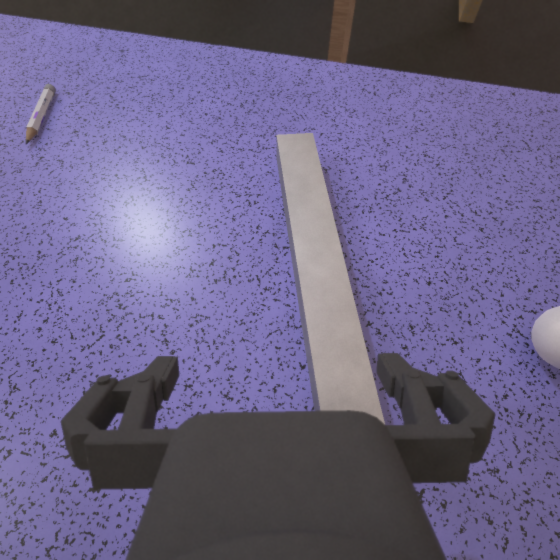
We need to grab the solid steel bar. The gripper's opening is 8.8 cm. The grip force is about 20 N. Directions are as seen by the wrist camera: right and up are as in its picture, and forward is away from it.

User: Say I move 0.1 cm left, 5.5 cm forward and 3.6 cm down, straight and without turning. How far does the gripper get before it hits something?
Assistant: About 4.3 cm

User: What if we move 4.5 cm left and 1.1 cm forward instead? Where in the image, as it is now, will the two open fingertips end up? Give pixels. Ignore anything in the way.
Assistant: (89, 360) and (275, 357)

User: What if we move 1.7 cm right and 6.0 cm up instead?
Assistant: (217, 230) and (414, 229)
